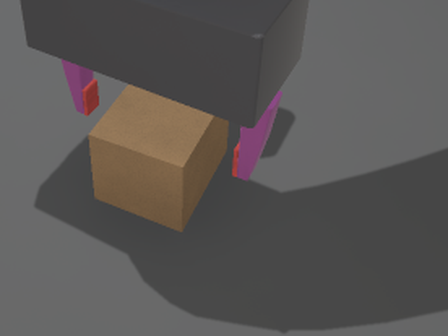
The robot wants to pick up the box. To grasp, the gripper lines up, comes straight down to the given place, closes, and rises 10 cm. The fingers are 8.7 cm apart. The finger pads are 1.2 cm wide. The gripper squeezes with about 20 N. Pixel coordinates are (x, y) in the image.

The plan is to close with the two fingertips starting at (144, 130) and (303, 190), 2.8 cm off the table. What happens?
A finger hits the box on the way in.
